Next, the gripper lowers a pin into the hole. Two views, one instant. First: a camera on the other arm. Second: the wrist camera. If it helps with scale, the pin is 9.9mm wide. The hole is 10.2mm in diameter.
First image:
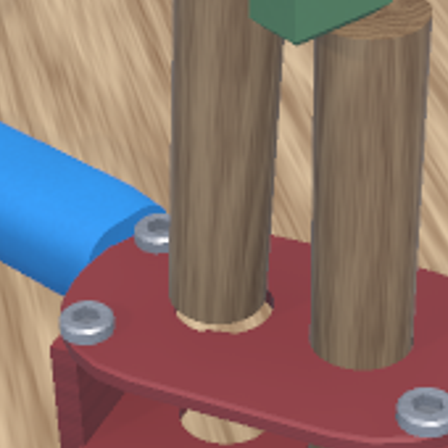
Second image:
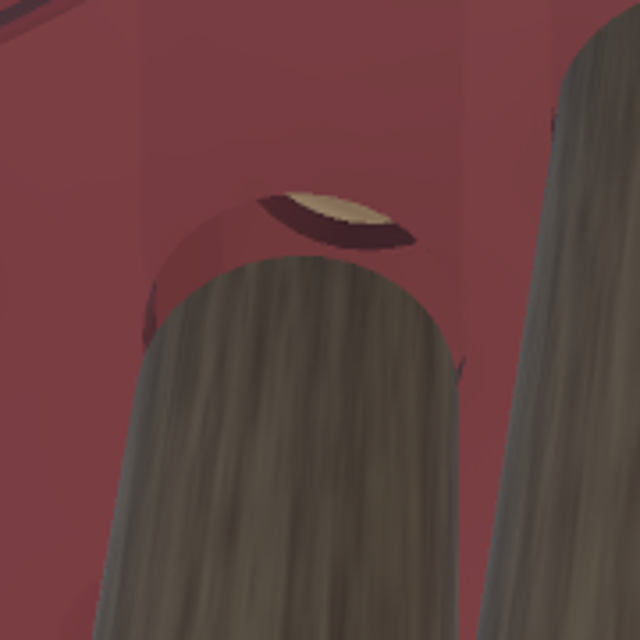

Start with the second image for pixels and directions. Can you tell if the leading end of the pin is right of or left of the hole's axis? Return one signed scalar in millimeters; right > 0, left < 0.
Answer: 0.3
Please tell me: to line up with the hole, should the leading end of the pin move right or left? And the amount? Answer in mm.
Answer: 0.3 mm left
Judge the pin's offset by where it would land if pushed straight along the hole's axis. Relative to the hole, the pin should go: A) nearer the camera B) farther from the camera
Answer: A
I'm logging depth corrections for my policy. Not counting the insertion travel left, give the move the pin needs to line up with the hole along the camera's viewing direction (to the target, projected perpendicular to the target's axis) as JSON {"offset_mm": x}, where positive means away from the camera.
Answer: {"offset_mm": -0.8}
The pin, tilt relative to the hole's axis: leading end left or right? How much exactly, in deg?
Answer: 6° left
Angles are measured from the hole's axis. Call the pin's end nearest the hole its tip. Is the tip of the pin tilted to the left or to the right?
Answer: The tip is tilted to the left.
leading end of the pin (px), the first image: (217, 291)
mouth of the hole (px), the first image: (223, 303)
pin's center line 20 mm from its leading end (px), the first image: (224, 131)
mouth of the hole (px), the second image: (303, 341)
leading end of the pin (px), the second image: (297, 400)
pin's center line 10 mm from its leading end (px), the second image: (280, 602)
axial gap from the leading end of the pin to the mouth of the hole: 2.0 mm
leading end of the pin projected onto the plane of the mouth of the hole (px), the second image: (307, 365)
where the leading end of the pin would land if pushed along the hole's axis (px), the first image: (217, 307)
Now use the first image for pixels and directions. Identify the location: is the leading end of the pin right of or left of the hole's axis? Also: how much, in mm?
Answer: 0.6 mm left
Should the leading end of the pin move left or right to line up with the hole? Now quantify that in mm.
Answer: 0.6 mm right
